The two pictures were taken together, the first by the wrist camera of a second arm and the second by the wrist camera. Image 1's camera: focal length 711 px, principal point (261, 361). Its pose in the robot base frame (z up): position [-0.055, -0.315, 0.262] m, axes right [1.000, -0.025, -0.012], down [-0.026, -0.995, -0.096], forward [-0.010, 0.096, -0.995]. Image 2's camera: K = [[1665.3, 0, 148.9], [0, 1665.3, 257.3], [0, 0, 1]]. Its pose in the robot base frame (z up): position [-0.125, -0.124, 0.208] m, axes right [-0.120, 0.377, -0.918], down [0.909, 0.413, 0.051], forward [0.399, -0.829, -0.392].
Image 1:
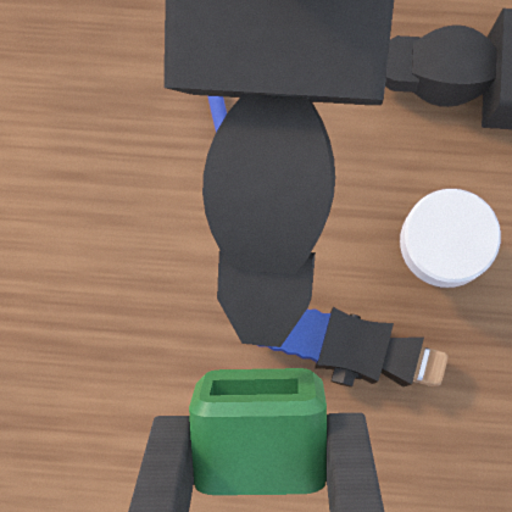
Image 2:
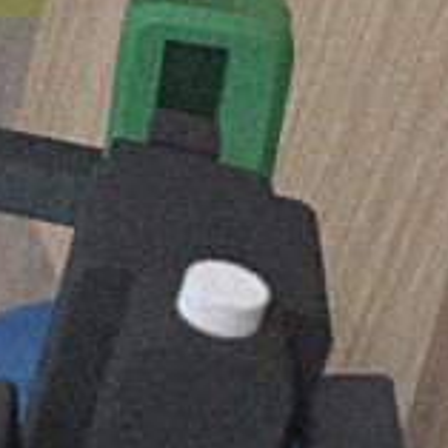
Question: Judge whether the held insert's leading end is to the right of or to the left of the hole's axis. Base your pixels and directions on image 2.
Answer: Left
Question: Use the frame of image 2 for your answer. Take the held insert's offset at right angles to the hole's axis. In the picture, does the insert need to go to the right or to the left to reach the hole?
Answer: It needs to go to the right.
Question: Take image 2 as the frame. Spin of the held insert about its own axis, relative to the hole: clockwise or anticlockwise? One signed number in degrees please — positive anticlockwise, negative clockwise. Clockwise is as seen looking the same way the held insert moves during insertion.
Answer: -7
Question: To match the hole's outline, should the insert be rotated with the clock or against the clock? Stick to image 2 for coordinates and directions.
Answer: against
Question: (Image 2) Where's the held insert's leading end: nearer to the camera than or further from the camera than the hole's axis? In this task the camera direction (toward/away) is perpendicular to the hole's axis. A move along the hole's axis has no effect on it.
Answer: Further
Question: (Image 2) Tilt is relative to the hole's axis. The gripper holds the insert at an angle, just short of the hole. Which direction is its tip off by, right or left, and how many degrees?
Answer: Left, 2 degrees
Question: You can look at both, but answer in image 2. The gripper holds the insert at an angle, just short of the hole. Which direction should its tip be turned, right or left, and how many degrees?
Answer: Right, 2 degrees
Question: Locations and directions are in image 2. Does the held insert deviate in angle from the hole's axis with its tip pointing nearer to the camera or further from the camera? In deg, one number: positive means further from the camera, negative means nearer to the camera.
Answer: -5
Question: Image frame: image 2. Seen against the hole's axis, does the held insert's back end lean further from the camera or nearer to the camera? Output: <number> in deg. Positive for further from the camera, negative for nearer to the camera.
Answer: 5
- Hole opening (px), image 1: (254, 386)
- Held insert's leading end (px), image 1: (262, 343)
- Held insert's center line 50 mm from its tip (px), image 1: (280, 66)
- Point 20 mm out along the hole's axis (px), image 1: (251, 290)
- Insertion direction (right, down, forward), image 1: [0.03, 0.94, 0.33]
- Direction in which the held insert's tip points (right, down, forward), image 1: [-0.06, 0.95, 0.31]
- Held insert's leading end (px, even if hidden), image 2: (169, 146)
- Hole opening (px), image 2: (187, 109)
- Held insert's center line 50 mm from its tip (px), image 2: (160, 363)
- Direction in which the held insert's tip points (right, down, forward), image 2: [0.03, -0.48, 0.88]
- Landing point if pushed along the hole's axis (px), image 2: (171, 121)
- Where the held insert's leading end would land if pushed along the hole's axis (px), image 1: (263, 389)
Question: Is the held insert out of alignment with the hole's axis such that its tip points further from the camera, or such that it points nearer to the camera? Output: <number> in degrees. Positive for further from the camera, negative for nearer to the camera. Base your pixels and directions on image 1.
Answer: -2
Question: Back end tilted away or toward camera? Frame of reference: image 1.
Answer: away
